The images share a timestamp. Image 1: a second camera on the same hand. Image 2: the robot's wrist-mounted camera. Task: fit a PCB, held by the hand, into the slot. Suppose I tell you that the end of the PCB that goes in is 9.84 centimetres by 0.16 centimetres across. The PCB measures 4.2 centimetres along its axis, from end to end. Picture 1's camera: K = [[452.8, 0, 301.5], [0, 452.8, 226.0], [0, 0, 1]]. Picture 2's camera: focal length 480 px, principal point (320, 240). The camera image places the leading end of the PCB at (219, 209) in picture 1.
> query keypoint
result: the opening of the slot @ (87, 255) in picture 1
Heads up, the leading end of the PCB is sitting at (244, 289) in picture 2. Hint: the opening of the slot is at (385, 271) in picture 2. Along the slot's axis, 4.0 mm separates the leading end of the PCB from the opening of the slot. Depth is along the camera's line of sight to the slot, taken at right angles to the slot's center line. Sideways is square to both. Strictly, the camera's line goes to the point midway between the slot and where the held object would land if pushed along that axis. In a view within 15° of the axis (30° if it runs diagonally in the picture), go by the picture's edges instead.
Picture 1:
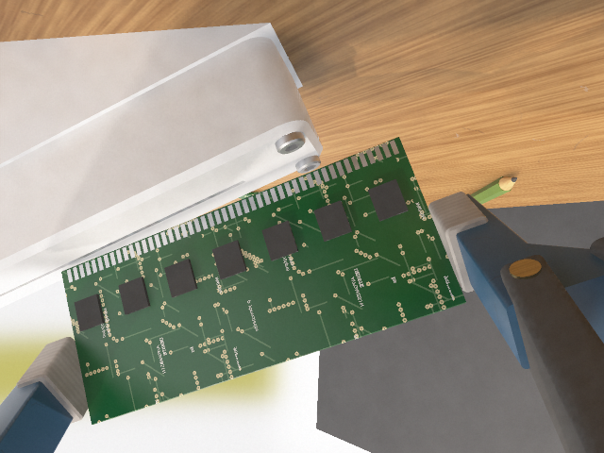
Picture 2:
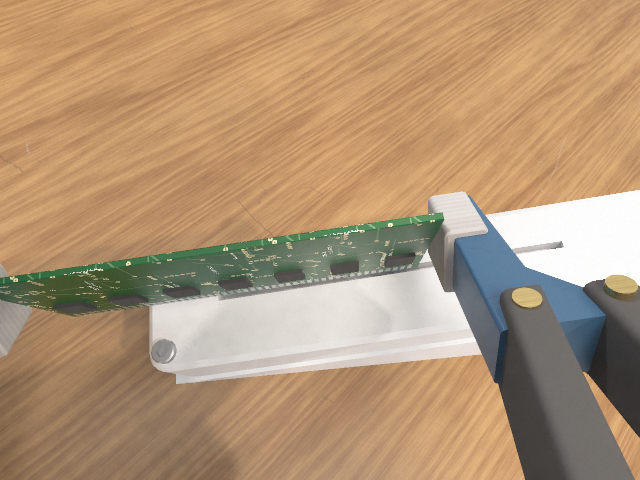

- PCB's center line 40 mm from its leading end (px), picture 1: (263, 360)
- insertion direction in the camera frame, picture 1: [-0.37, -0.91, 0.17]
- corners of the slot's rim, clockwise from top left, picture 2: (225, 293), (553, 242), (555, 248), (225, 299)
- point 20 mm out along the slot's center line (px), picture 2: (385, 249)
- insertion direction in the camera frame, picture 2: [0.13, 0.33, 0.93]
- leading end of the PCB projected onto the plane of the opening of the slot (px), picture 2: (248, 292)
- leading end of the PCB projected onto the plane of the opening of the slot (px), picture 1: (214, 195)

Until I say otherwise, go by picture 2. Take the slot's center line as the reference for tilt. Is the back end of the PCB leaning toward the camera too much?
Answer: Yes

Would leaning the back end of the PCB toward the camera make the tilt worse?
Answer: Yes

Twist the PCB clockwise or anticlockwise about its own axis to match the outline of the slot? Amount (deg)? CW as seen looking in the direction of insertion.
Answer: 0 deg
